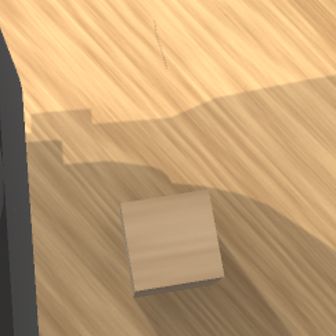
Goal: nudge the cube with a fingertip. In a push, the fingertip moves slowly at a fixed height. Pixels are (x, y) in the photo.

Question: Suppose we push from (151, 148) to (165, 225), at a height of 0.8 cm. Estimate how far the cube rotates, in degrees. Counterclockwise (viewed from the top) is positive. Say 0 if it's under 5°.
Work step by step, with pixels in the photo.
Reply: In the photo, it goes mostly down.
The center of mass is at (168, 246).
The push's line passes through the center of mass.
Pushing down, through the center of mass, slides it with almost no turn.
Answer: 0
